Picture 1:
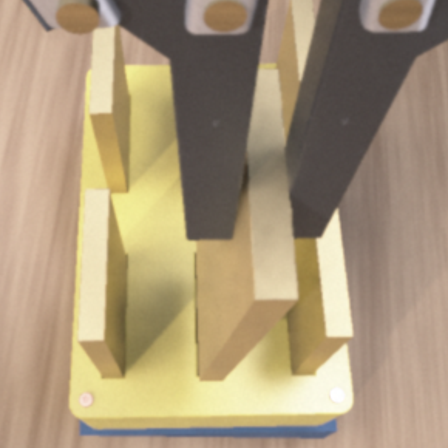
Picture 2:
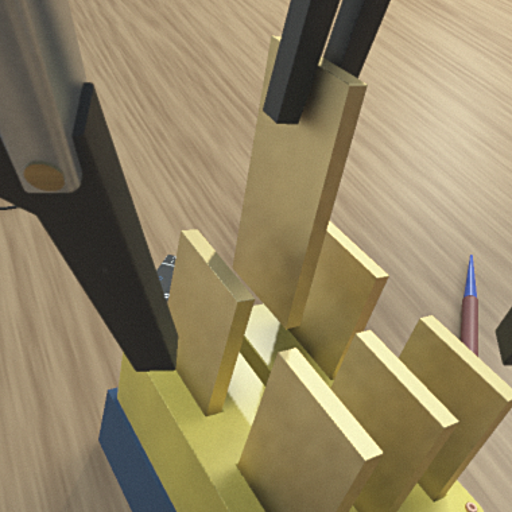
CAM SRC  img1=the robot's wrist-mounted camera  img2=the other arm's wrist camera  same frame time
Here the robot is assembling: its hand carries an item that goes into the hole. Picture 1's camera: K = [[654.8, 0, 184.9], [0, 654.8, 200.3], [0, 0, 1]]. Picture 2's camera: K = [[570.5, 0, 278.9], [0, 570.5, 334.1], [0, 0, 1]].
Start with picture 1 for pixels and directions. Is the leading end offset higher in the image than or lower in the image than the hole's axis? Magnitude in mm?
Lower, 6.5 mm
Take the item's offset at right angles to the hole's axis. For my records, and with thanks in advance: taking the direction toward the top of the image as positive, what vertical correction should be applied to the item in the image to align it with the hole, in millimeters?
+6.5 mm
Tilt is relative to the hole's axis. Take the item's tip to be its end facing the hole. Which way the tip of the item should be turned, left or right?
It should be turned to the right.
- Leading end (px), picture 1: (208, 307)
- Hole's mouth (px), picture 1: (206, 312)
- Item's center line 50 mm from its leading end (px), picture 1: (232, 254)
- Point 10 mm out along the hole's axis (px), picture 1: (207, 304)
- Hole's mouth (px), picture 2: (254, 359)
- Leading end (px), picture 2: (264, 295)
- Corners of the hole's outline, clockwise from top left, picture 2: (223, 329), (237, 327), (287, 392), (273, 396)
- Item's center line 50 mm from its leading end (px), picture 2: (289, 183)
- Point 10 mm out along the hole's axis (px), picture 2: (259, 342)
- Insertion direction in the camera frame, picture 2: [-0.26, 0.75, 0.61]
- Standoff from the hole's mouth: 30.1 mm
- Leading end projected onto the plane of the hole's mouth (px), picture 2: (247, 349)
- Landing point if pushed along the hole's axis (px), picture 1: (205, 331)
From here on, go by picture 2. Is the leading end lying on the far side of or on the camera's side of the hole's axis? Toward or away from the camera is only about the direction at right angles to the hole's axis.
Far side
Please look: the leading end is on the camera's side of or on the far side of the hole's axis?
Far side
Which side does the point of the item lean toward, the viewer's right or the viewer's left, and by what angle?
The viewer's right, 4°
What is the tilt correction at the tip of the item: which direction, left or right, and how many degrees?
Left, 4°
